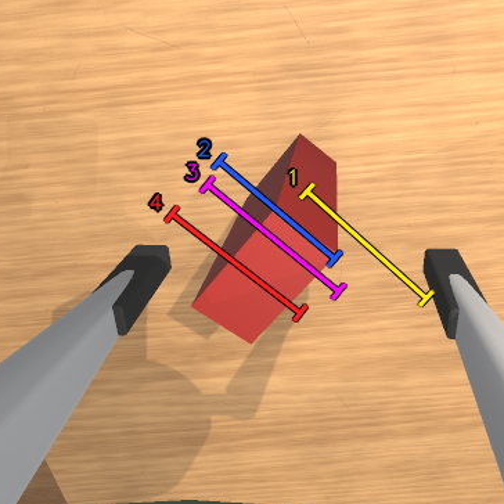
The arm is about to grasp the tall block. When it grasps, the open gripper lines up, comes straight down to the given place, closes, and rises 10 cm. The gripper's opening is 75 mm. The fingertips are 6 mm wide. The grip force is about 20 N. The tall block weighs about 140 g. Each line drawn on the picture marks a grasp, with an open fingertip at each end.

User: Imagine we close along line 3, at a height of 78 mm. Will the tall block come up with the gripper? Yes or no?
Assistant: Yes
